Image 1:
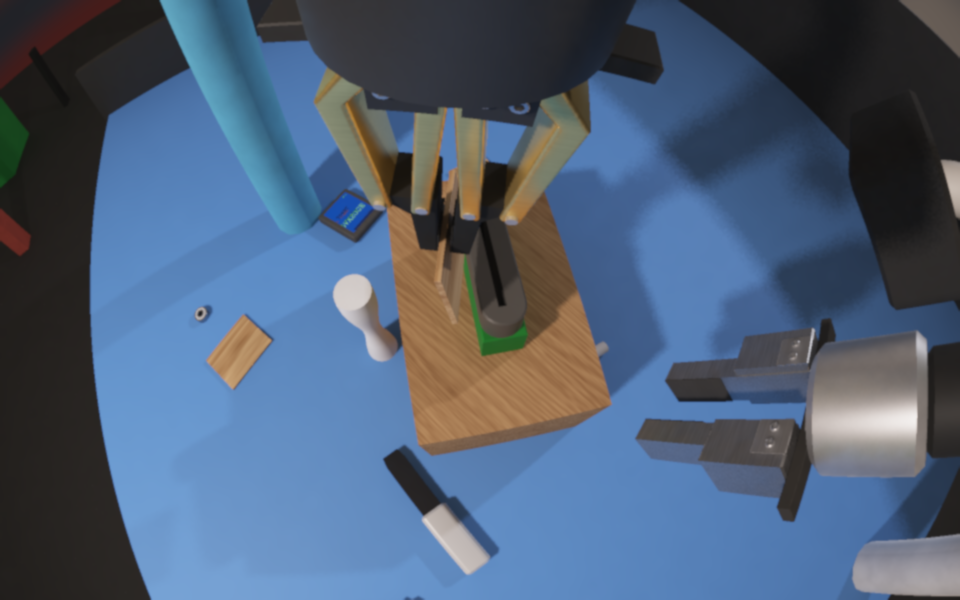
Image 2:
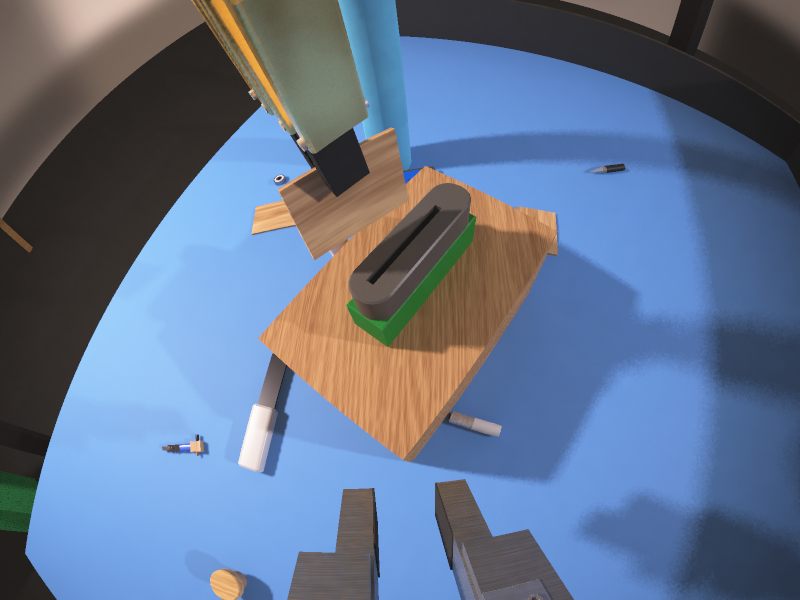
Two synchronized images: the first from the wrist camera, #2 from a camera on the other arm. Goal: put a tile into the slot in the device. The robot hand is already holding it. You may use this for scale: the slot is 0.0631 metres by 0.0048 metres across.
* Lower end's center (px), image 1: (460, 271)
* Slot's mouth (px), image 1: (491, 257)
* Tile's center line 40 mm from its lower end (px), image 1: (447, 228)
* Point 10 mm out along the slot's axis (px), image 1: (492, 247)
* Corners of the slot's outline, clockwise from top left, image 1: (476, 214), (484, 213), (507, 305), (498, 306)
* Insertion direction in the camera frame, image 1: [-0.04, 0.43, 0.90]
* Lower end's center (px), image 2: (361, 227)
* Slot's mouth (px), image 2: (406, 241)
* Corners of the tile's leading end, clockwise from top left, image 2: (312, 257), (405, 198), (408, 201), (314, 260)
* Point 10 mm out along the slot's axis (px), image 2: (405, 230)
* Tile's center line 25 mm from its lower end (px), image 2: (349, 192)
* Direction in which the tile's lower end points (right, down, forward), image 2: [0.16, 0.55, 0.82]
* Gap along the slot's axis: 11 mm
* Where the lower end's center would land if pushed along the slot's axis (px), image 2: (365, 239)
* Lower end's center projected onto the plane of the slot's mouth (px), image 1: (460, 280)
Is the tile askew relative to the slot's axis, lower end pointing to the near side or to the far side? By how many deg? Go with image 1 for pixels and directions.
Near side, 1°
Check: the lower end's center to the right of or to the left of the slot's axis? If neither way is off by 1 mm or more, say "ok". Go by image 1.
Left
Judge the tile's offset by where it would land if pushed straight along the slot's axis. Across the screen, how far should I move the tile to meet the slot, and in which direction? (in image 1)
17 mm to the right
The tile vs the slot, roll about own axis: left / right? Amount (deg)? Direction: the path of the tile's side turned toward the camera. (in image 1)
Left, 15°
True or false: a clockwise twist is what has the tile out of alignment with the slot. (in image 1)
True
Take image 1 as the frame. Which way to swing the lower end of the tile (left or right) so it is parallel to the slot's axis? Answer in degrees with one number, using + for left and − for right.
8
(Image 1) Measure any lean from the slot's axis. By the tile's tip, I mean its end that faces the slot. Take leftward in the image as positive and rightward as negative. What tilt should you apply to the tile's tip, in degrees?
8°
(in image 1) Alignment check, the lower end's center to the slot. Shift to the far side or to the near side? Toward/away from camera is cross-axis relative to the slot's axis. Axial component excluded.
Far side
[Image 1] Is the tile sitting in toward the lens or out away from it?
in
